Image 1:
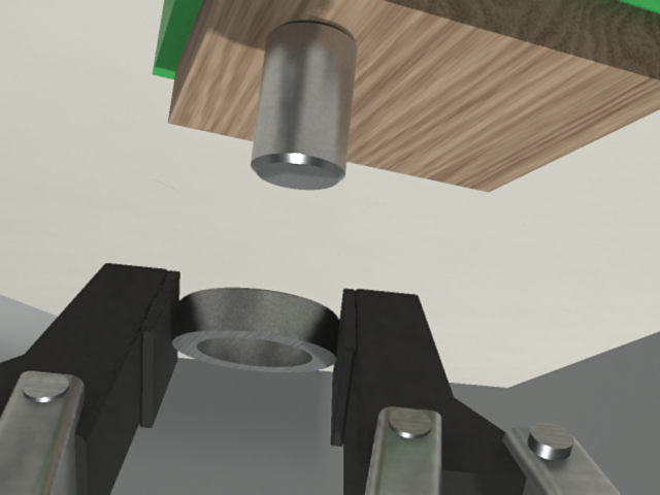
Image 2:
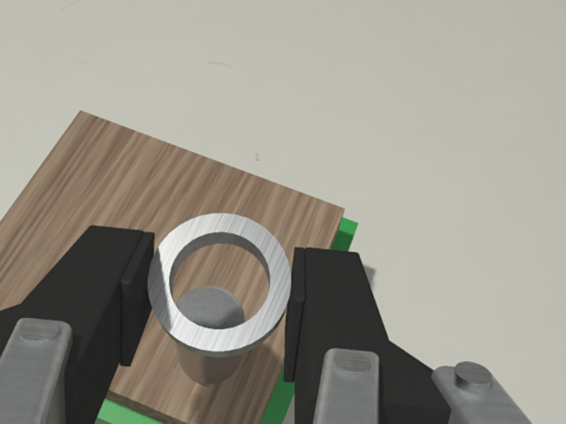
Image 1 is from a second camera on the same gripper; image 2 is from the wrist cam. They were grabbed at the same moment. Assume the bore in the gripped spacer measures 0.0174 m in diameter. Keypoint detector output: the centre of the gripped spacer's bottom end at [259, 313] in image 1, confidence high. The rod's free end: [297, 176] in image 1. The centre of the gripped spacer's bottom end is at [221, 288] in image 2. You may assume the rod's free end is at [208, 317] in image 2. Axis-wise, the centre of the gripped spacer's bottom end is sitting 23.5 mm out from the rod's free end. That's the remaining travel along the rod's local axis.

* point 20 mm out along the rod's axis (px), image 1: [284, 296]
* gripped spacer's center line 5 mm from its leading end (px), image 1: [255, 345]
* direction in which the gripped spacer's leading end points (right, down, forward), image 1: [0.08, -0.93, 0.37]
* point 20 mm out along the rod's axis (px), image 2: [205, 278]
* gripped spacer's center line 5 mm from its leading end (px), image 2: [220, 281]
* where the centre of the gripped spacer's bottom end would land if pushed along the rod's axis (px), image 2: [221, 333]
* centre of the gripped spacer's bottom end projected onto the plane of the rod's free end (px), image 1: [276, 168]

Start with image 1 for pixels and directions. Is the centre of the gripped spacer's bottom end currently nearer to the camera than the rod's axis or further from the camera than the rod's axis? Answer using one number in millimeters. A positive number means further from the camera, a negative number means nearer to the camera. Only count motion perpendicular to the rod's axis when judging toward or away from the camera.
-3.0

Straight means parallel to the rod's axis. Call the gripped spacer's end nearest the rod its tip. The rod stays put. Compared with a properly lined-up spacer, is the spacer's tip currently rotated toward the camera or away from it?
The tip is rotated 8° away from the camera.

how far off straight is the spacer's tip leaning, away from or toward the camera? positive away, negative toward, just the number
+8°
